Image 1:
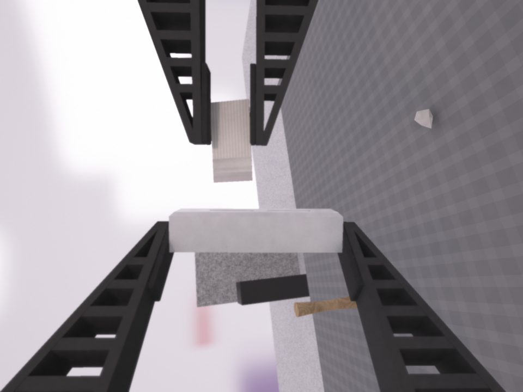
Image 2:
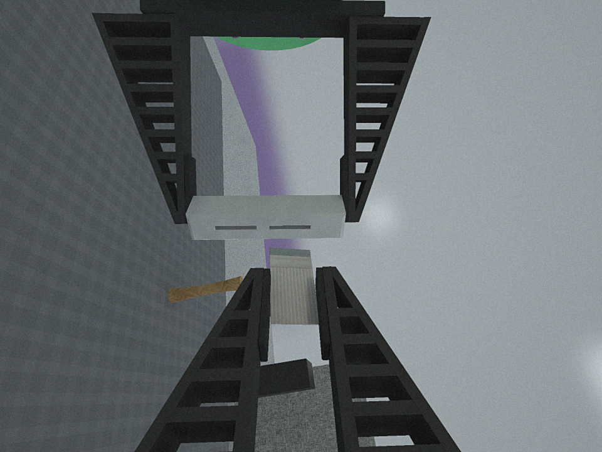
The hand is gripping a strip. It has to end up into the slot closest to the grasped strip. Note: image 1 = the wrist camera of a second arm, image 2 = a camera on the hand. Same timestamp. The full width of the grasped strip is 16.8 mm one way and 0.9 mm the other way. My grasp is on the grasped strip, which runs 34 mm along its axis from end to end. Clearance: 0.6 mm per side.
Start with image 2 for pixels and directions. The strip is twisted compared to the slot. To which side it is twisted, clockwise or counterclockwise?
Clockwise

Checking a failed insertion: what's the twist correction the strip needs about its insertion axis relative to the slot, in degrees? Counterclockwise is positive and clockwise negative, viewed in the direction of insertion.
8.7°

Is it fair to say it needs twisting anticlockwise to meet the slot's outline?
Yes

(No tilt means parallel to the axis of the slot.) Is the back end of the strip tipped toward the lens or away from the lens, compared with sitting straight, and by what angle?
Away from the lens, 4.8°

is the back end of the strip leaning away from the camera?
yes

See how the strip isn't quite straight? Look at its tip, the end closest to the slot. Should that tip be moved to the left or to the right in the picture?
Right

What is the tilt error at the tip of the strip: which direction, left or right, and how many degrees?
Left, 2.9°

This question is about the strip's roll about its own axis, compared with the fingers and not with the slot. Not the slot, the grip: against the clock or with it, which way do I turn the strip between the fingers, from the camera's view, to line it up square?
against

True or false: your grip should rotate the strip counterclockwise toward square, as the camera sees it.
True

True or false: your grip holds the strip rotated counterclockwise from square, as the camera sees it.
False

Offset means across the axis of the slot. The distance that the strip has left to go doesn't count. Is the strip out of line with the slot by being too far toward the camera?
No

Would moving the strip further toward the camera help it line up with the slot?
Yes
